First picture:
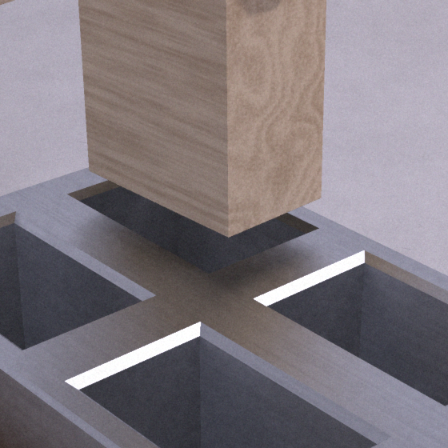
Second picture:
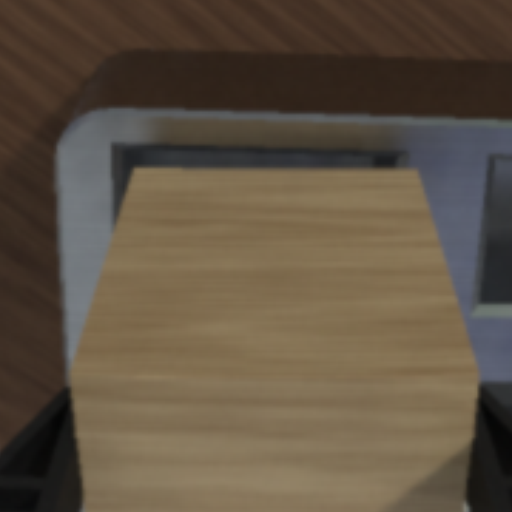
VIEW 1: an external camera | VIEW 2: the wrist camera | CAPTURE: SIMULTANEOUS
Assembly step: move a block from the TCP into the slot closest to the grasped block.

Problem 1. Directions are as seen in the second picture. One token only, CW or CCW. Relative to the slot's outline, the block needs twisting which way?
CW

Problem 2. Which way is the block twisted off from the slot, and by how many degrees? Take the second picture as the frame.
Counterclockwise, 2.0°

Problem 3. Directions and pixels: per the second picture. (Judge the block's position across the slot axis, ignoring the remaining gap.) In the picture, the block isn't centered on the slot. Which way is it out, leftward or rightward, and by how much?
Rightward, 3.4 mm

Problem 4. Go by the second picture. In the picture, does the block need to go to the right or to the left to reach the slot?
It needs to go to the left.

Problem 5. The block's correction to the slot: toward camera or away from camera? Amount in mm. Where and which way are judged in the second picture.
Away from camera, 1.3 mm.

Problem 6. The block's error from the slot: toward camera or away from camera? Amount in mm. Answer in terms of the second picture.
Toward camera, 1.3 mm.
